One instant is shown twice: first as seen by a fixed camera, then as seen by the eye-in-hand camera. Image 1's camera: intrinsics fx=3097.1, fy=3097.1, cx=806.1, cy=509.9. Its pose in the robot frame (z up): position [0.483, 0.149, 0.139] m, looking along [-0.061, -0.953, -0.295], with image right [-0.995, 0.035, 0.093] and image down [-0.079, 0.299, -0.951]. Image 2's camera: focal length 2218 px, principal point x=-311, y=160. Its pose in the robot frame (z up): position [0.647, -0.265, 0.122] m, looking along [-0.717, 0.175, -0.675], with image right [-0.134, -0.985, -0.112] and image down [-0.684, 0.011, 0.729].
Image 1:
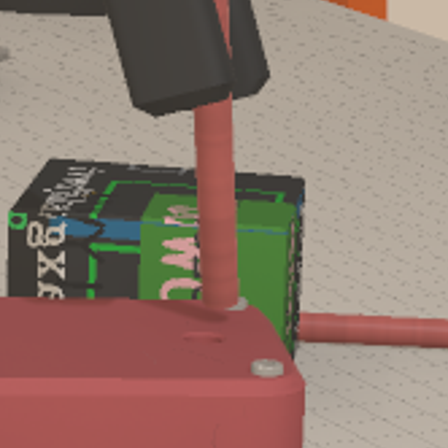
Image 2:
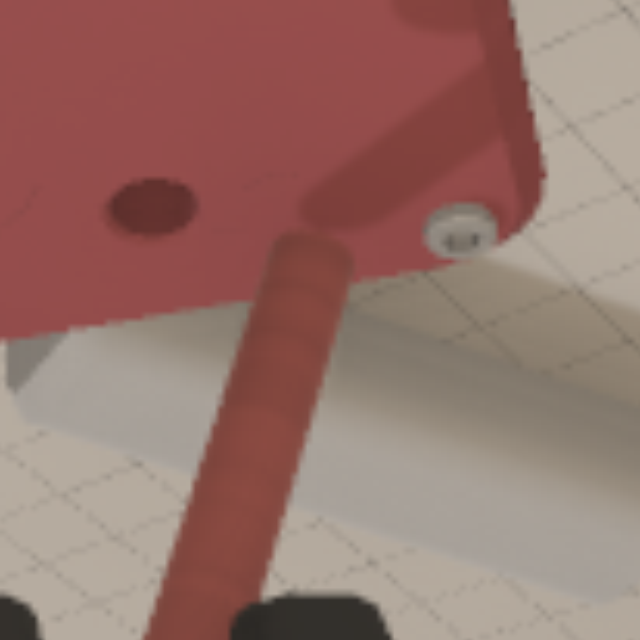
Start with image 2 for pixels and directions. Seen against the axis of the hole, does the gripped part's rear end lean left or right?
Left

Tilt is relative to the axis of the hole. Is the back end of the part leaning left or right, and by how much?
Left, 16°

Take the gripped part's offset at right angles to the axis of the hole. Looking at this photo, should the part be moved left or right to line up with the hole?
It should be moved left.
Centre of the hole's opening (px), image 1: x=203, y=337
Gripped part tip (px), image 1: x=220, y=300
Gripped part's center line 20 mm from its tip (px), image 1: x=215, y=173
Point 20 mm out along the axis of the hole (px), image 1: x=208, y=195
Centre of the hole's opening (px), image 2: x=154, y=213
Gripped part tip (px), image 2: x=312, y=259
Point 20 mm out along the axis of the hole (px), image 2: x=164, y=475
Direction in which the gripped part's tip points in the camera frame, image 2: [0.39, -0.68, 0.62]
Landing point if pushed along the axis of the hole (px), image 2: x=308, y=221
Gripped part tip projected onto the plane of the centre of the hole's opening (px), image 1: x=219, y=321

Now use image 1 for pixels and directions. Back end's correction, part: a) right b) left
a

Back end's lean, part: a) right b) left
b
